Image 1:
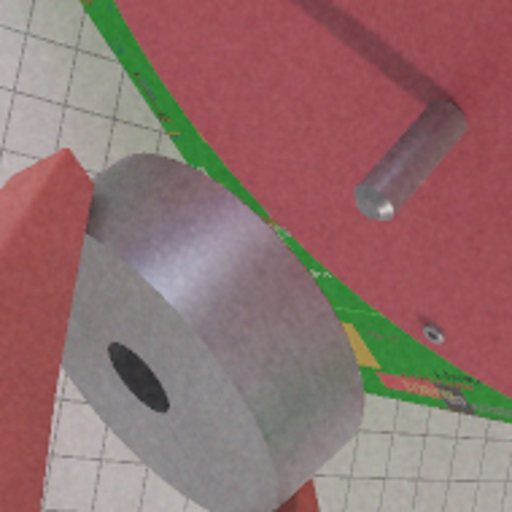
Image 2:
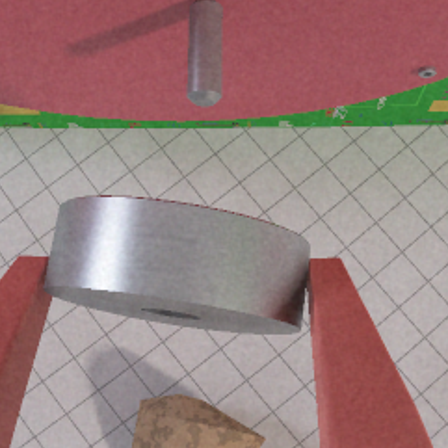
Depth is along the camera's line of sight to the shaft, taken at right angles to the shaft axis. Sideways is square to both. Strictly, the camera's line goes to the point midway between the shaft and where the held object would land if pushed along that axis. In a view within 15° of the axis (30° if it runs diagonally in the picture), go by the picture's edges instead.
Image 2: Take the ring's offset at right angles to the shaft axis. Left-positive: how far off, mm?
3.0 mm

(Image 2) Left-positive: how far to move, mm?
-3.0 mm

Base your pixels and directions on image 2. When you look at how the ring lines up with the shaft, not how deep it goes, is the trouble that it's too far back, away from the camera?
Yes

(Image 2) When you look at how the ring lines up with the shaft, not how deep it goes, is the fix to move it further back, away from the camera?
No

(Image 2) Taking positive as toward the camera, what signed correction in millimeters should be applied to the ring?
+4.1 mm

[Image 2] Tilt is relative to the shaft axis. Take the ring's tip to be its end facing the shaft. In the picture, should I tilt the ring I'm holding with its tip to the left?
Yes

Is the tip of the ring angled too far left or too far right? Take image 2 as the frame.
Too far right

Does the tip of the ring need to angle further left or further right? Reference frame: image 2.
Further left
